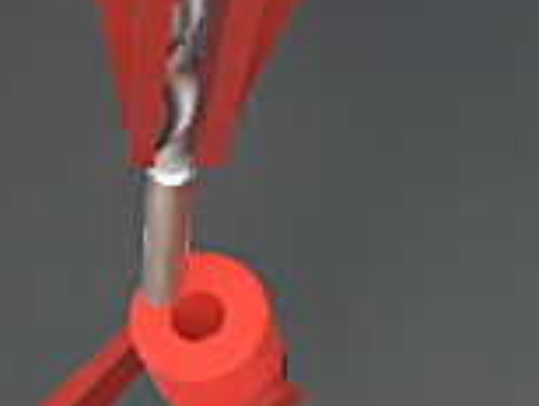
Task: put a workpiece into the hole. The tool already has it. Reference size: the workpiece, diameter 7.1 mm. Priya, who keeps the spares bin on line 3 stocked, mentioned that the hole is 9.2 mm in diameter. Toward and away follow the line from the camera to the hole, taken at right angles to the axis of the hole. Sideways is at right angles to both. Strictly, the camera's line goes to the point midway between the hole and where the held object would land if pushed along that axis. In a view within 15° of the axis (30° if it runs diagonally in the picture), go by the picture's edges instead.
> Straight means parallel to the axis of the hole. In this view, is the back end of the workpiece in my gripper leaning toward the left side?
No
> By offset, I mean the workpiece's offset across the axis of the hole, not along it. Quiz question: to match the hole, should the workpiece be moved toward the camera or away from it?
Toward it
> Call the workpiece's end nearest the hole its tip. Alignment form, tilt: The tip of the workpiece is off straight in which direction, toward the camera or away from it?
The tip is off straight by 6° toward the camera.
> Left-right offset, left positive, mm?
3.7 mm
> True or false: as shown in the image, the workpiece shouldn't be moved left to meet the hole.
True
